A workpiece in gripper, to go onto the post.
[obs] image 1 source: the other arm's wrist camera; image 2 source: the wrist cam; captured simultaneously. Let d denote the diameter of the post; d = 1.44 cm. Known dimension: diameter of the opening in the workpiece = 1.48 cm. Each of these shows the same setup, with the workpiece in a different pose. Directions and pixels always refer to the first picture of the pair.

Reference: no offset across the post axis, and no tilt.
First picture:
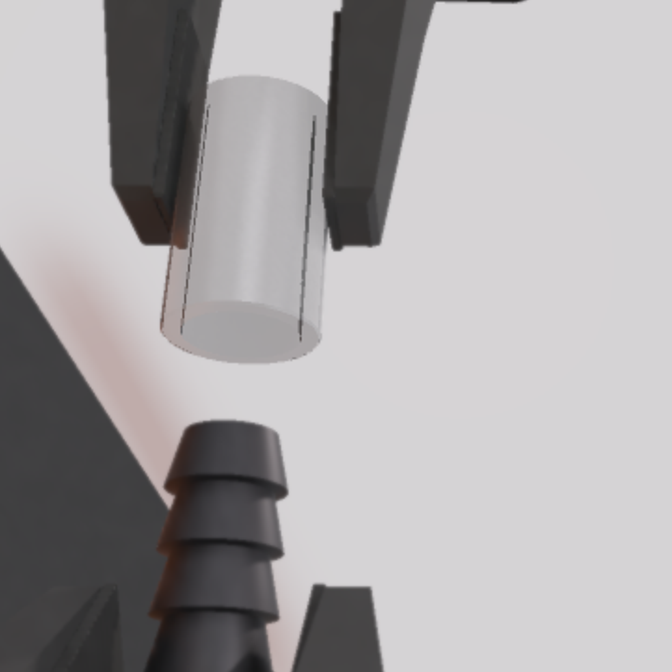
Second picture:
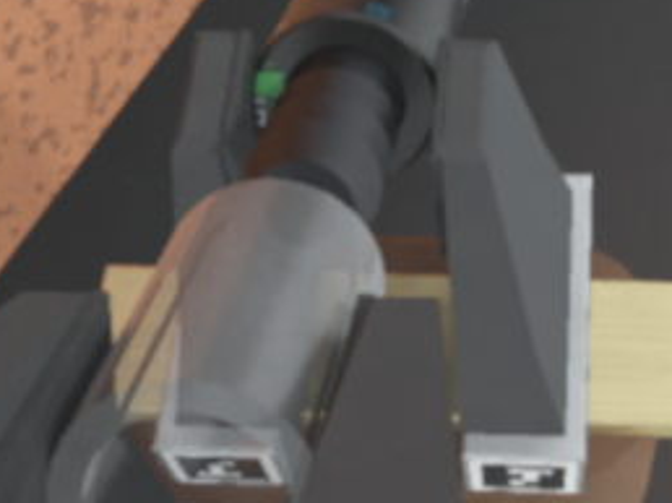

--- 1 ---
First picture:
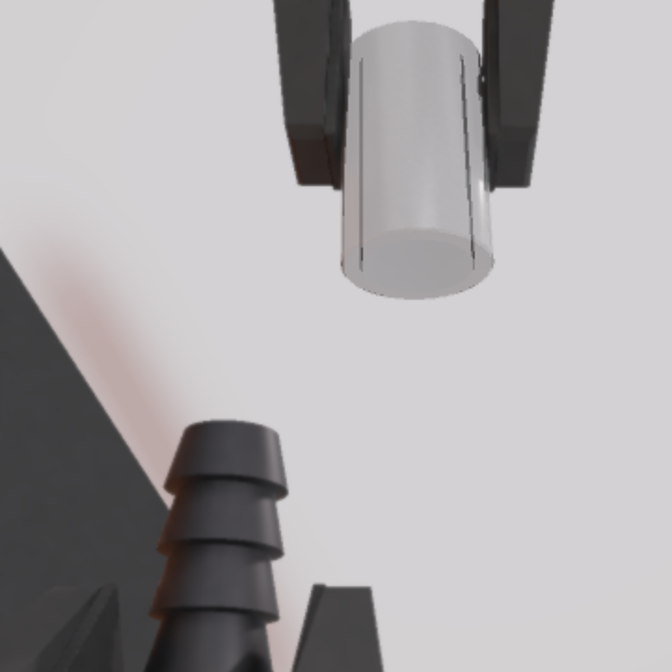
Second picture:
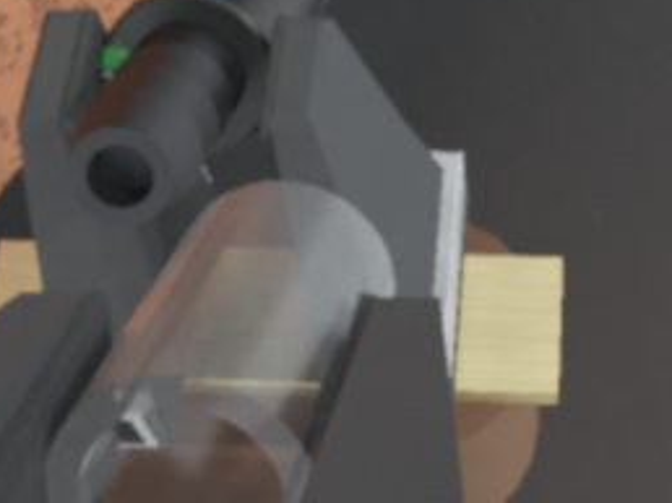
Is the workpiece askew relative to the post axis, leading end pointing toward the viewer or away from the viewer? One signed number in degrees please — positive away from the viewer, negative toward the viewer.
-1
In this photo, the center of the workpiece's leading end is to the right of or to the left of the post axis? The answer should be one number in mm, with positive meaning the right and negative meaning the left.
21.7
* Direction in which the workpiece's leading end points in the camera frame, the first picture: [0.04, 0.89, -0.46]

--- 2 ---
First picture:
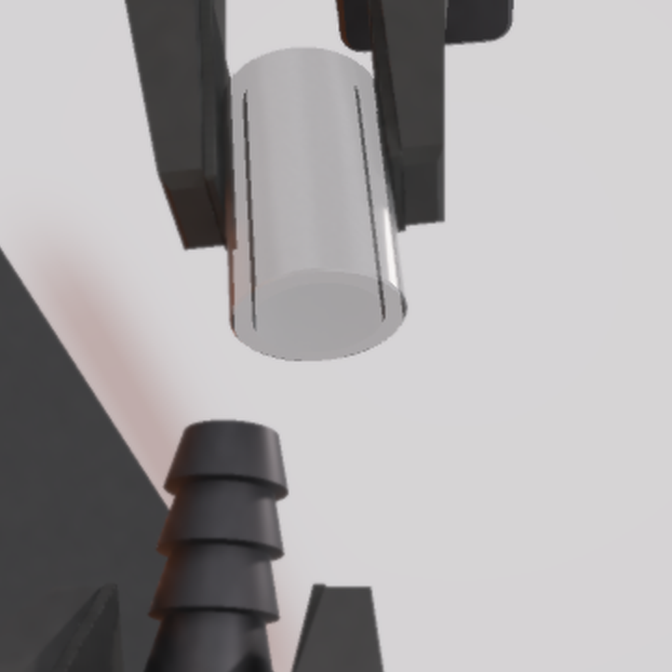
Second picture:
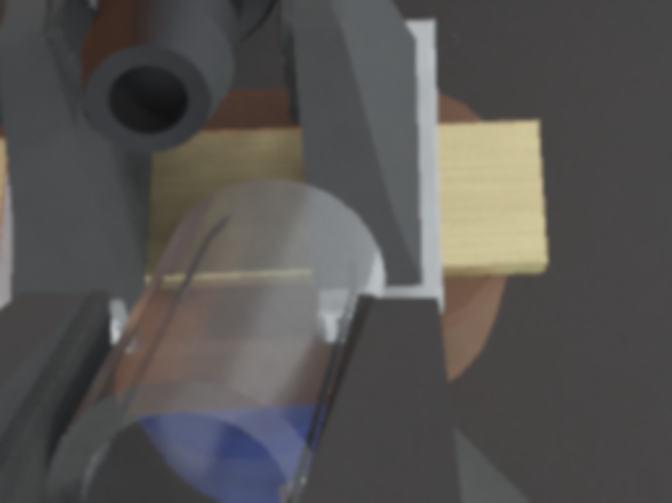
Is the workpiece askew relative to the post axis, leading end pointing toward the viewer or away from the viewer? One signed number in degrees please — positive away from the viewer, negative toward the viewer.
-8
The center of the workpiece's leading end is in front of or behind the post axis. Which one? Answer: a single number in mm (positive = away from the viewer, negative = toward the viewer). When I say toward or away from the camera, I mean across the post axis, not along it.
-15.4
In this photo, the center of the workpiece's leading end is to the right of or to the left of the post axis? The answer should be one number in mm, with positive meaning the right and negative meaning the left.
8.9
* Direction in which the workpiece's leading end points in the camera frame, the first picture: [0.14, 0.83, -0.54]

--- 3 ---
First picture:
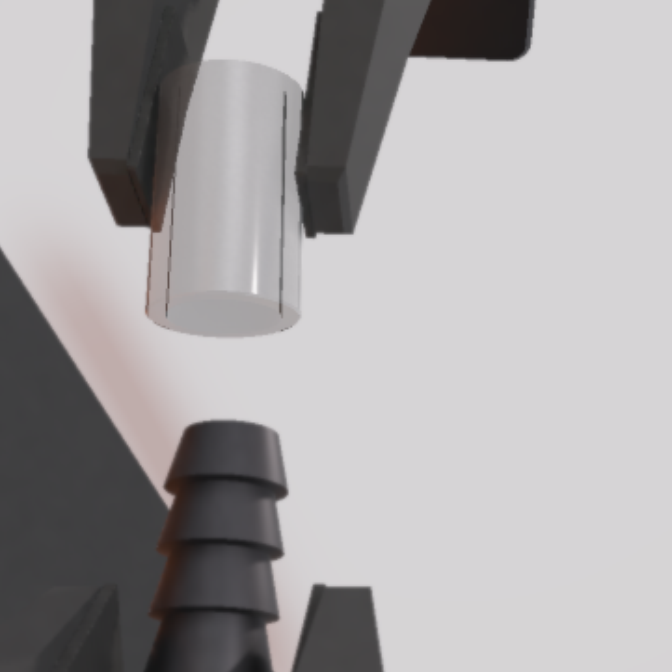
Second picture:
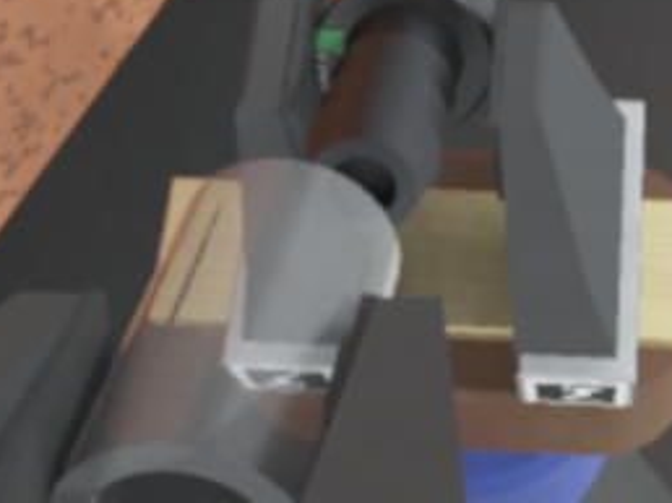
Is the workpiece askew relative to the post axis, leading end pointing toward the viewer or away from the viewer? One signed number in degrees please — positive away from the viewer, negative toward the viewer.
6
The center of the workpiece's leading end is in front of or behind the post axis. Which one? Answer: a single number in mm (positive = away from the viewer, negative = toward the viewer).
5.1
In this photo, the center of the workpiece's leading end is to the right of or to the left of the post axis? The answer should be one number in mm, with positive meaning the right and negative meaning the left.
-2.3
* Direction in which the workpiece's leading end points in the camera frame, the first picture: [0.03, 0.94, -0.34]

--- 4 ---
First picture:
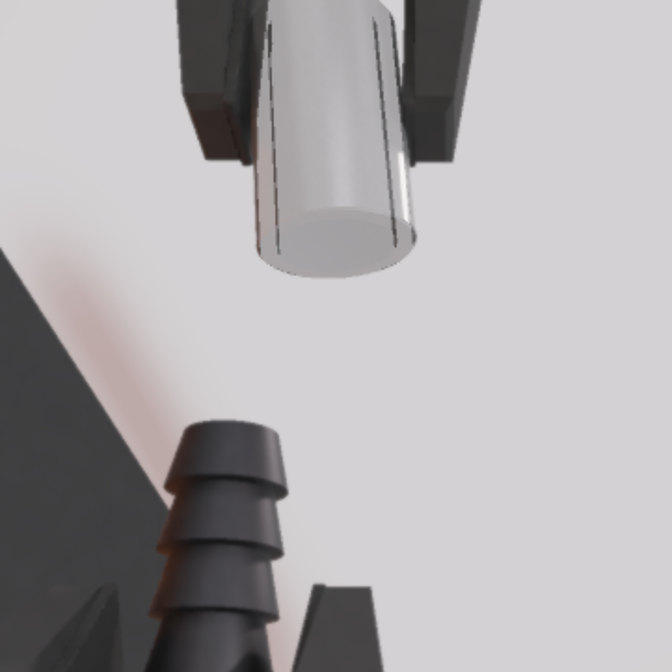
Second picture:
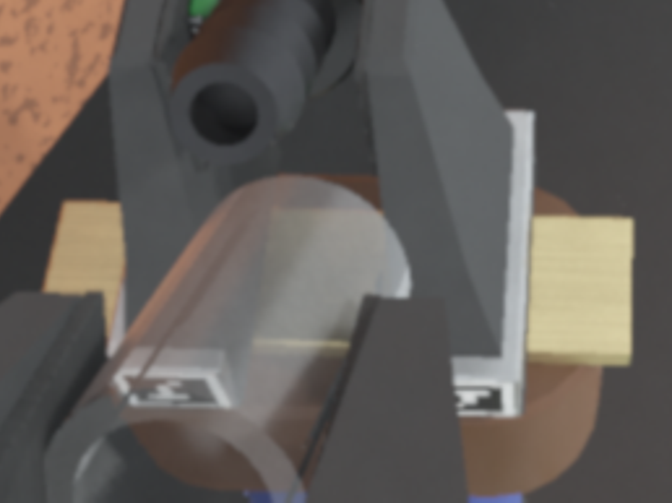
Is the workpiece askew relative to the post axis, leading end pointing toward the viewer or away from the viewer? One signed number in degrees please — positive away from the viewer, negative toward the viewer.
1
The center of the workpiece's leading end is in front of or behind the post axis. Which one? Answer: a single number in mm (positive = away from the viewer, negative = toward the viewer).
-7.6
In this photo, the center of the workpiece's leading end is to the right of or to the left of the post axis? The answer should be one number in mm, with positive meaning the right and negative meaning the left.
10.9
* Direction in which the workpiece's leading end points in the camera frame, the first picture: [0.11, 0.90, -0.41]
